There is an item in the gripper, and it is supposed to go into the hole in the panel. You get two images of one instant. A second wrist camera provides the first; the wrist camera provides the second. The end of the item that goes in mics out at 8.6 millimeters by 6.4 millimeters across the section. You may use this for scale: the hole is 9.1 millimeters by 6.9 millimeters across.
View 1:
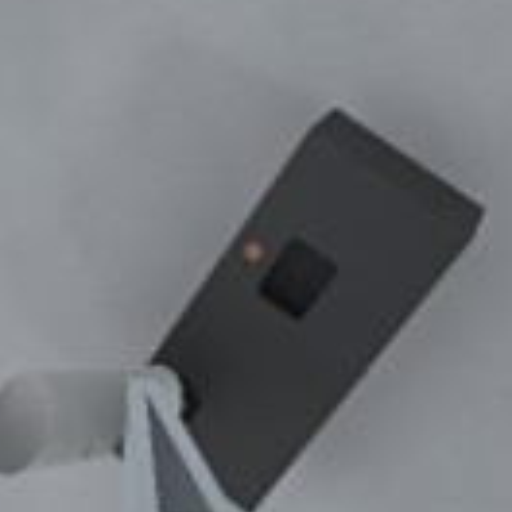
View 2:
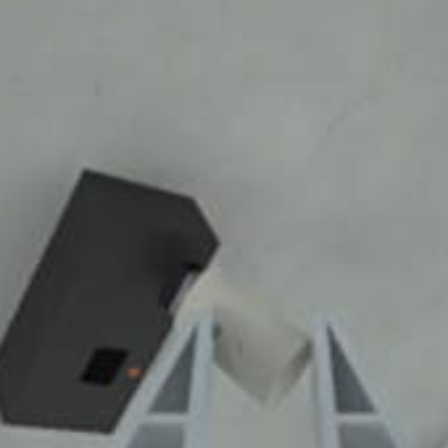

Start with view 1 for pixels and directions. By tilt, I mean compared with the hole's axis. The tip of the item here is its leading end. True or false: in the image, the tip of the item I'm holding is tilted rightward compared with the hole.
True
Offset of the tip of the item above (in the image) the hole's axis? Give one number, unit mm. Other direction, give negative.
-19
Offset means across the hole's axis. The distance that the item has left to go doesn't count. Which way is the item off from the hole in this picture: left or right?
left
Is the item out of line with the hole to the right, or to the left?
left
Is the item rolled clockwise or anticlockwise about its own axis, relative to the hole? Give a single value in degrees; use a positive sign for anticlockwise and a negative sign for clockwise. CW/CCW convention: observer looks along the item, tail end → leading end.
-2
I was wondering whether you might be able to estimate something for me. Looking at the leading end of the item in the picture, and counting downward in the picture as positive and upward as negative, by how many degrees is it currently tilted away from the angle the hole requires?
+12°
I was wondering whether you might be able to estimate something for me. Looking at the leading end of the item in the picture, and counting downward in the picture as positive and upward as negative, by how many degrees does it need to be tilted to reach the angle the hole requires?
-12°
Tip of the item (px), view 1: [175, 408]
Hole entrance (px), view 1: [296, 280]
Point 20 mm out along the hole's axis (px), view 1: [255, 329]
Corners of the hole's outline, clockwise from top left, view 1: [293, 236], [339, 268], [298, 323], [253, 291]
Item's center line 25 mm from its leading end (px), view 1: [33, 421]
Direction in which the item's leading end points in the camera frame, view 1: [0.73, -0.01, 0.68]
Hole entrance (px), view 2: [104, 366]
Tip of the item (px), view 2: [175, 280]
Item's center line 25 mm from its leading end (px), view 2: [278, 366]
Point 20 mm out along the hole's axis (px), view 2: [134, 444]
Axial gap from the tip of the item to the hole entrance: 3 mm
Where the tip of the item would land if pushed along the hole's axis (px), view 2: [170, 271]
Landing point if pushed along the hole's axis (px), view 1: [181, 401]
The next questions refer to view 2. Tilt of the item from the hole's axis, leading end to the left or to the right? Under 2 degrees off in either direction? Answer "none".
Left
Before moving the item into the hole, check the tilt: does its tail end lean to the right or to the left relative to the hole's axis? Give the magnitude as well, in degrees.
Right, 22 degrees
